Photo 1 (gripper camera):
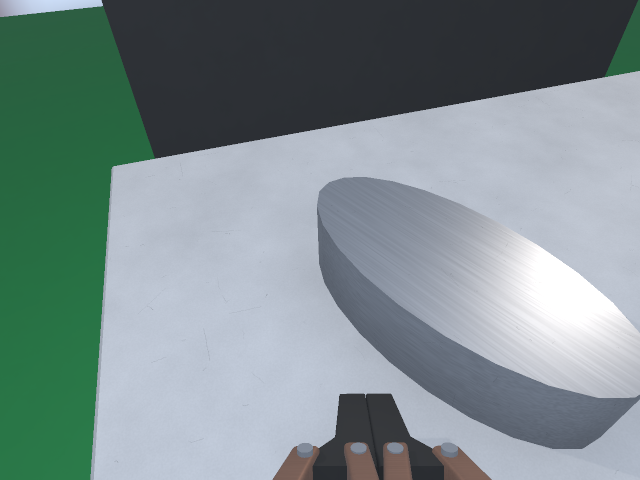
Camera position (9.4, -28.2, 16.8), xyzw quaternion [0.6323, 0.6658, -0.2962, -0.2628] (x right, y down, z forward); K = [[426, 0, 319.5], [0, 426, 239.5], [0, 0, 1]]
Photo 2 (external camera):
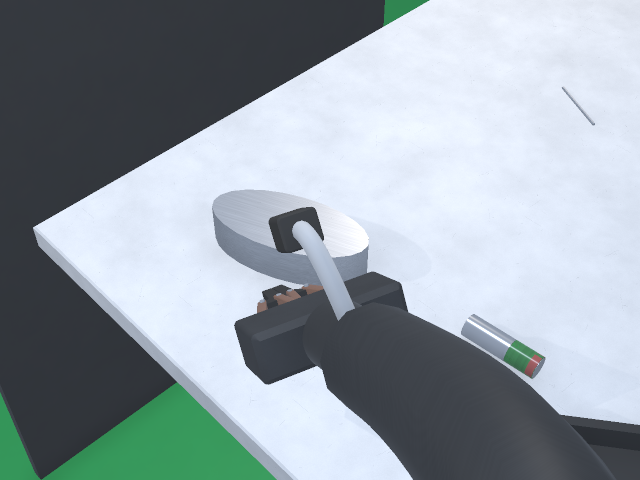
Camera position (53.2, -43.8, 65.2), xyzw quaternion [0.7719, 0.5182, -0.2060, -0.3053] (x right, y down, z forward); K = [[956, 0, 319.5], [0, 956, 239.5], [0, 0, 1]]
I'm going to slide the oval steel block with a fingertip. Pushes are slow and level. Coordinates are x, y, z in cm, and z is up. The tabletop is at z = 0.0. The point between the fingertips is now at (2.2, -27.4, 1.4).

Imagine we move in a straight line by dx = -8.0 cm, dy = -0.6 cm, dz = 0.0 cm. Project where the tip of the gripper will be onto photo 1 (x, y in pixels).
(352, 254)

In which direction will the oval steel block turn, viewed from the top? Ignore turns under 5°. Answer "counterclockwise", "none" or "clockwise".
clockwise

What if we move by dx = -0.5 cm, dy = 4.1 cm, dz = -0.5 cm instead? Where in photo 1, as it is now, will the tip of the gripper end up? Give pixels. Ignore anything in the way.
(474, 407)

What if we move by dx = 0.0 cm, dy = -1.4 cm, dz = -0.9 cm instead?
(328, 418)

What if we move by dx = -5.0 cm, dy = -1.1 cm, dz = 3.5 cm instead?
(339, 245)

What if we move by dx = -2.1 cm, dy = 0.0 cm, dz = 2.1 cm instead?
(367, 328)

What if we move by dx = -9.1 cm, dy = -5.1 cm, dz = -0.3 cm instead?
(267, 241)

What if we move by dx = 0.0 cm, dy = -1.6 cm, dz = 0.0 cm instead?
(322, 407)
